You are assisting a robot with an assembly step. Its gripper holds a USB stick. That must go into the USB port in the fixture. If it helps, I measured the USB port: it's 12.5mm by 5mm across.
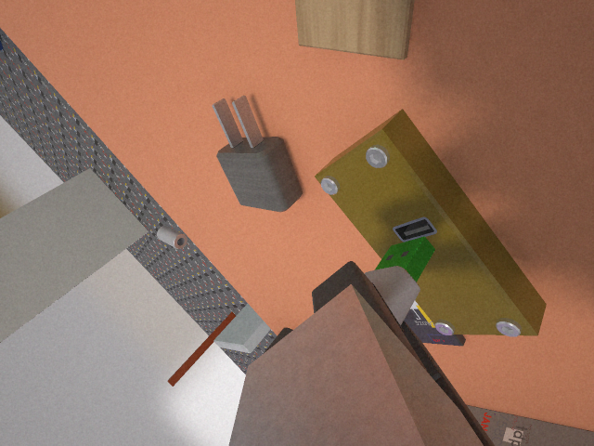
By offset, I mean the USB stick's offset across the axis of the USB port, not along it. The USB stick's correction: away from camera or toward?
Away from the camera.

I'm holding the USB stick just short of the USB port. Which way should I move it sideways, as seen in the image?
Left.
